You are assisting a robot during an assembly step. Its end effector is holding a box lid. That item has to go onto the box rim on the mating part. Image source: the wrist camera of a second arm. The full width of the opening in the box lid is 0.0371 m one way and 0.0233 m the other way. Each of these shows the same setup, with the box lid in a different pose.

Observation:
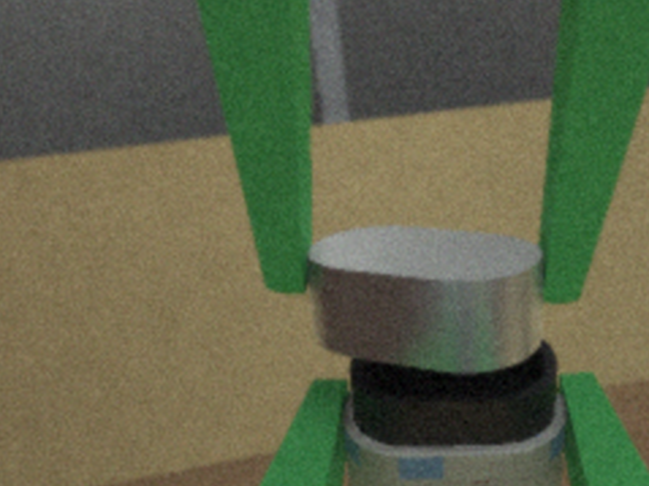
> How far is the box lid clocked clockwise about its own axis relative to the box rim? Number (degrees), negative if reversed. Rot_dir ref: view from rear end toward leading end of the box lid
23.0

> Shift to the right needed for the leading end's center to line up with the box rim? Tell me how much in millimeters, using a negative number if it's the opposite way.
5

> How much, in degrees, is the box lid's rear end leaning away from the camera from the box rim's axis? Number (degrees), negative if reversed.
10.1

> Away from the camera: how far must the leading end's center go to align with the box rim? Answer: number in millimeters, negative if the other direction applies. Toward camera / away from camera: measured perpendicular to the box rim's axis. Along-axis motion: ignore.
0
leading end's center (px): (426, 334)

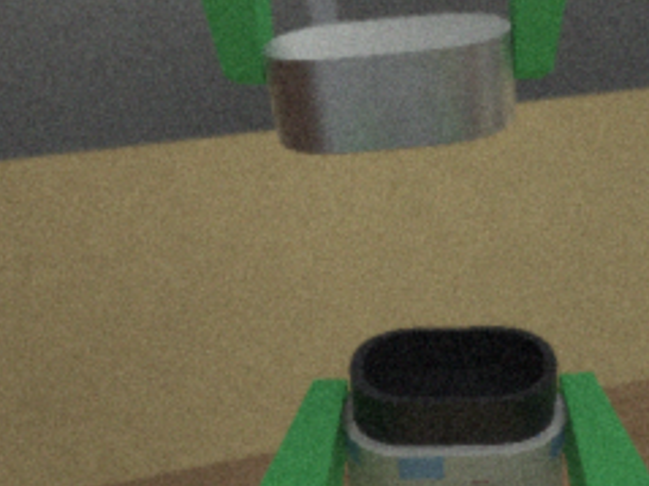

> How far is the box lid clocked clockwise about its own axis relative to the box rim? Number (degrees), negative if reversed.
-0.3

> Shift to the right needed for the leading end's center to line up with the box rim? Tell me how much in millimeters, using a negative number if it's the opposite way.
8

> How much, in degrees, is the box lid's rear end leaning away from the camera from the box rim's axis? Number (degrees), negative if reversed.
0.3

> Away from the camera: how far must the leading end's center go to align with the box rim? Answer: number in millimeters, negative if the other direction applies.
-13
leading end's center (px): (397, 124)

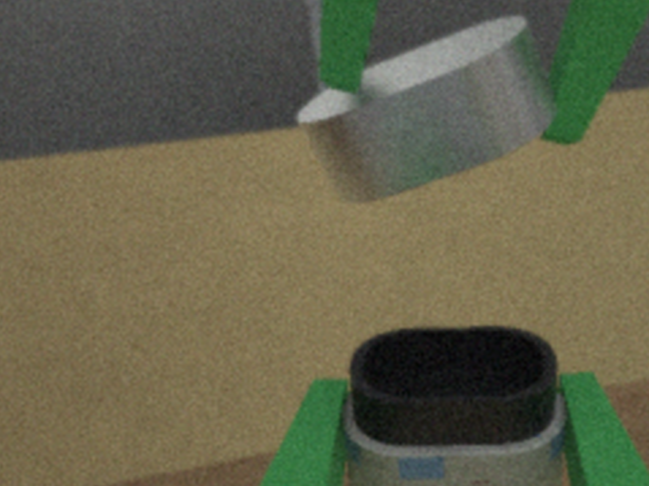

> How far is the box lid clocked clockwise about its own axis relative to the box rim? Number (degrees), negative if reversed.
7.8

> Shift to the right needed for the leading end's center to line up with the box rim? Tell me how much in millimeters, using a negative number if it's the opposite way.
0

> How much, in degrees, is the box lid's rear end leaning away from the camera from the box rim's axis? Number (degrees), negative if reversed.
1.5

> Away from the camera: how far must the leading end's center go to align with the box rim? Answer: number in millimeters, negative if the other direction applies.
-10
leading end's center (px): (446, 150)

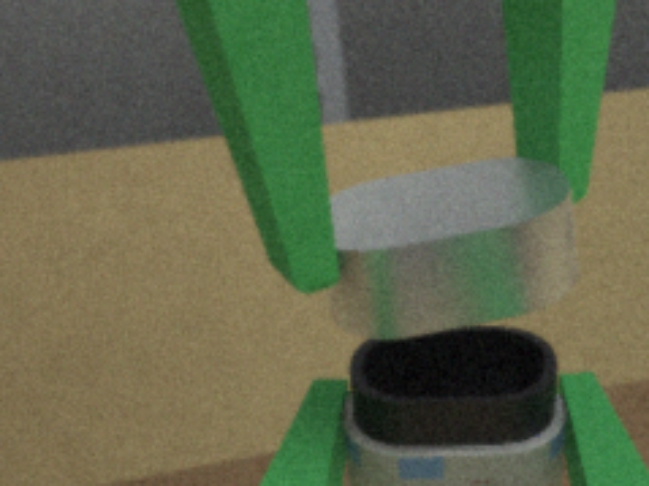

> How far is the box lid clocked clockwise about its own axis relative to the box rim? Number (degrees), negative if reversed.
-6.3

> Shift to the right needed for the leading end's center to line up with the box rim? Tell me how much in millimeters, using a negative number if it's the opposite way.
0

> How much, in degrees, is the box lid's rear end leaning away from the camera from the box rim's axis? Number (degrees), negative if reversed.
-0.4

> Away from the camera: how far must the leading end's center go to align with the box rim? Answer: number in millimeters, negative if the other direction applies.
5
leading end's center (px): (454, 284)

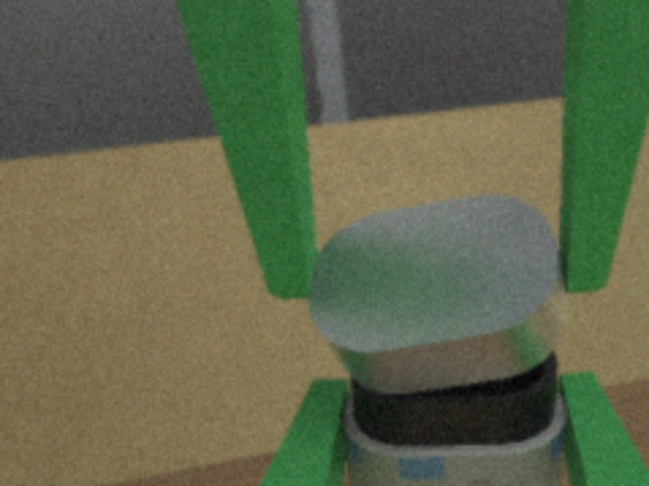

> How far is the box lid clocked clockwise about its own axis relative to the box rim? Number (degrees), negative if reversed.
0.0

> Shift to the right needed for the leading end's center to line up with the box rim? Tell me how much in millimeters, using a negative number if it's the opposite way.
0

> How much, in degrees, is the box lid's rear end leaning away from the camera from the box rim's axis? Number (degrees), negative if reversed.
-27.7

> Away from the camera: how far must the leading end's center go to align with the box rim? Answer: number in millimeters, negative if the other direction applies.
0
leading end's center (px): (450, 316)

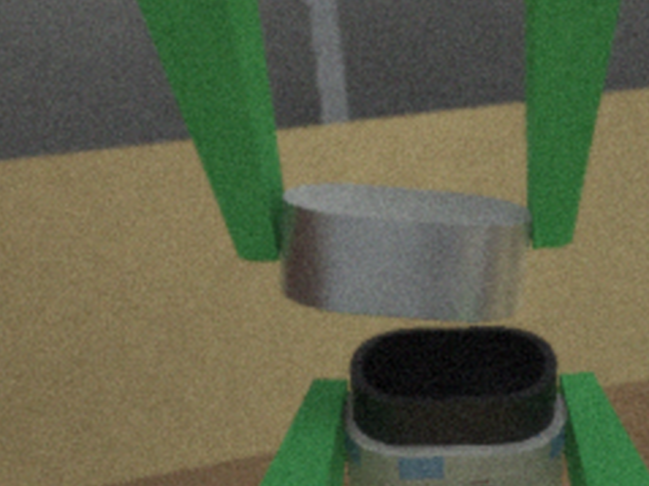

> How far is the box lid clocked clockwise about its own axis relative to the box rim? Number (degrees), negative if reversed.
0.0

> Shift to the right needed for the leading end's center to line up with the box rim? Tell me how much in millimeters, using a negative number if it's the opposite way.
8

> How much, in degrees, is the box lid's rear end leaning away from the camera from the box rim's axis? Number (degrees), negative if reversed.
12.6

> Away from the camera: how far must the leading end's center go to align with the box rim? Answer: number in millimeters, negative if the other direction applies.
2
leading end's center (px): (402, 292)

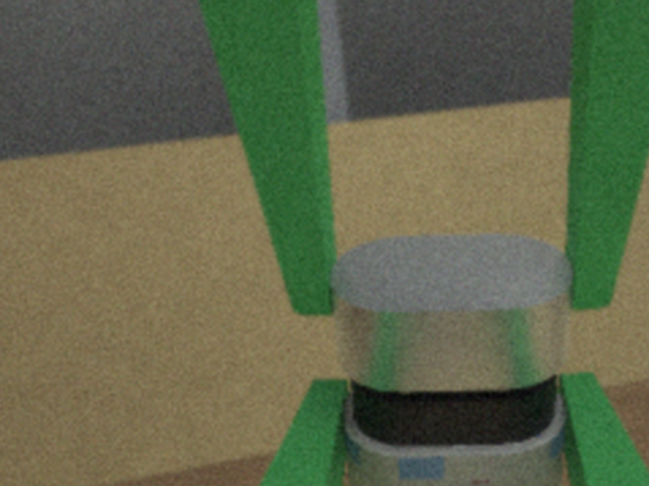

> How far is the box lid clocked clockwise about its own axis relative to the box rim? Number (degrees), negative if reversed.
0.0

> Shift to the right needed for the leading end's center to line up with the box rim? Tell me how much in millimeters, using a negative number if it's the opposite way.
0

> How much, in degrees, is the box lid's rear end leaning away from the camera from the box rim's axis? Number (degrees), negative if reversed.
0.0

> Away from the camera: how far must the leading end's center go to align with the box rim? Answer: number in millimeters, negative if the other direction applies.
0
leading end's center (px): (453, 345)

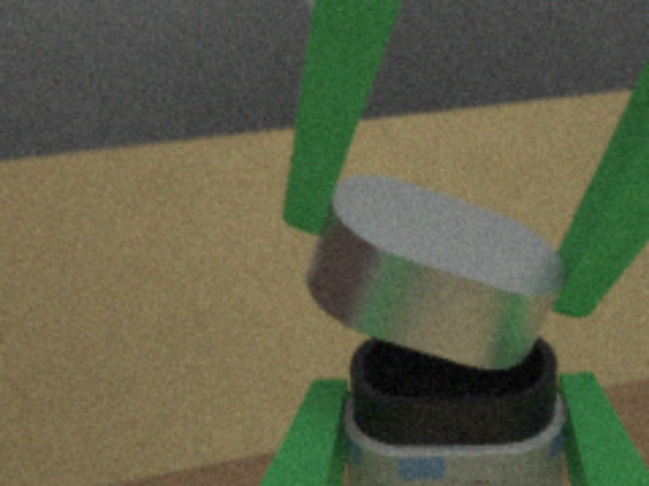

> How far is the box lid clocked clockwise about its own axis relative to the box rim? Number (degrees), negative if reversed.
0.0

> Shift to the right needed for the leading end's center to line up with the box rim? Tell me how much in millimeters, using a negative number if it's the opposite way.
5

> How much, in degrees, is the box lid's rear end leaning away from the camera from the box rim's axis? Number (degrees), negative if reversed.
-2.8
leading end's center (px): (420, 305)
